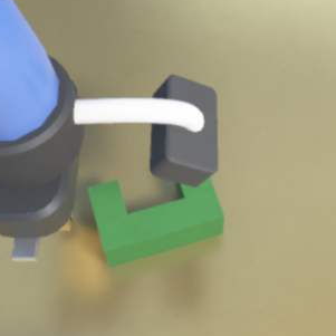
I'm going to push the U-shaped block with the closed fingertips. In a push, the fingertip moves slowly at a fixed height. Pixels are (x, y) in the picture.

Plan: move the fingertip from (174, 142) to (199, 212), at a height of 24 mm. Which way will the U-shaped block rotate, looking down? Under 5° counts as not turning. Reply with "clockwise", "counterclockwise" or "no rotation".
clockwise
